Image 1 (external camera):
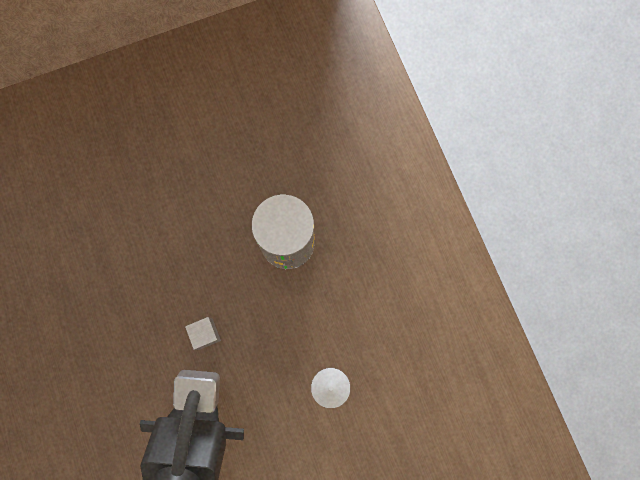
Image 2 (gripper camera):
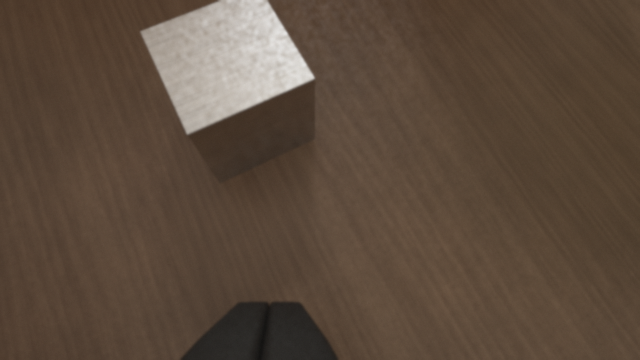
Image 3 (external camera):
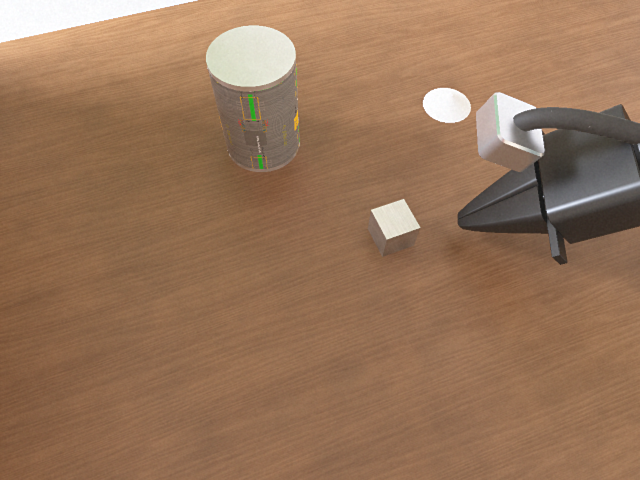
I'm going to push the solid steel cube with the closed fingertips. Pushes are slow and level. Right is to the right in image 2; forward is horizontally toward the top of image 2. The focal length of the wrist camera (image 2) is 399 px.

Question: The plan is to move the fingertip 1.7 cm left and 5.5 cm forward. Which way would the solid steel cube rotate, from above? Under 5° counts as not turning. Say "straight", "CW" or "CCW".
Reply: CW

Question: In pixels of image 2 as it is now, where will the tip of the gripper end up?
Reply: [214, 95]

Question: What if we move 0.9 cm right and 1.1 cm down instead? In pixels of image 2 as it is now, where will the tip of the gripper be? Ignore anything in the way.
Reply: [313, 313]

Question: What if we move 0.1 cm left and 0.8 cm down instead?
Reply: [271, 313]

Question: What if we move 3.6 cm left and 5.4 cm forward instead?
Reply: [141, 96]

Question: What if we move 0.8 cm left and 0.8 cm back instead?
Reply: [231, 352]

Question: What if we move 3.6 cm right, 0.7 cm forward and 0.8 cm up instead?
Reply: [444, 273]
